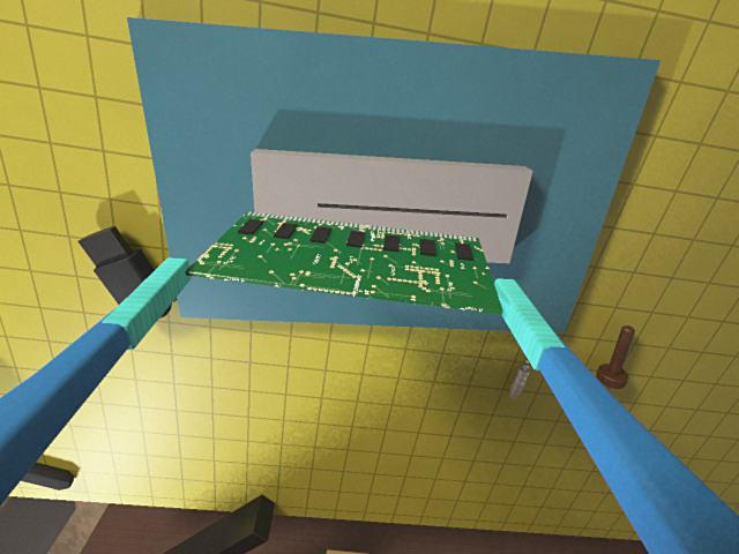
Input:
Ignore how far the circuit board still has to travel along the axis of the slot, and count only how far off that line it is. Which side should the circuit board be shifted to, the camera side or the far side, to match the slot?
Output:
The far side, 12.0 mm.

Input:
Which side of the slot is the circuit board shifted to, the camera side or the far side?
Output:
The camera side, 12.0 mm.

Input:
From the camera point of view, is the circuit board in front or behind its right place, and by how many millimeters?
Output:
In front, 12.0 mm

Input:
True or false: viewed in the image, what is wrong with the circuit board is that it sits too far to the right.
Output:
False

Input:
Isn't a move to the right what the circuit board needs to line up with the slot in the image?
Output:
Yes

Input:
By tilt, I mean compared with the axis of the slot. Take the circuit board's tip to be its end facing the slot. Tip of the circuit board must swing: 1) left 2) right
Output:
1

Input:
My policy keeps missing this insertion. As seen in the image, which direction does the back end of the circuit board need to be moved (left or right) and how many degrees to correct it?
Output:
Right, 7.6 degrees

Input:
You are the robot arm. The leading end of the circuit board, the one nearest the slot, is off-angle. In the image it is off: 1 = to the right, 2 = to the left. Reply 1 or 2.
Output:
1
